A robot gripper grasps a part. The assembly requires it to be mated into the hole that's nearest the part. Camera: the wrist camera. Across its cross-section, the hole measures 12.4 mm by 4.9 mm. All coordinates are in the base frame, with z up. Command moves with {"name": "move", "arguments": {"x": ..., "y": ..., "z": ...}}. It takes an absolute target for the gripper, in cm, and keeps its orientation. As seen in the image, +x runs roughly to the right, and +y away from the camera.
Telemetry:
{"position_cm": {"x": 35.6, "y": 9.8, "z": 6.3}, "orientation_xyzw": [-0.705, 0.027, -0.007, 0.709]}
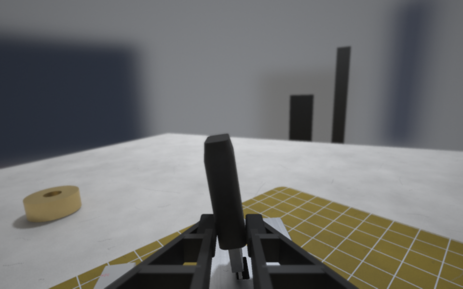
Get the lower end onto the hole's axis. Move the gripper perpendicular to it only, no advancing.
{"name": "move", "arguments": {"x": 35.8, "y": 9.7, "z": 6.3}}
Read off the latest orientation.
[-0.705, 0.027, -0.007, 0.709]
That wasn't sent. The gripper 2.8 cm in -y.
{"name": "move", "arguments": {"x": 35.6, "y": 7.0, "z": 6.3}}
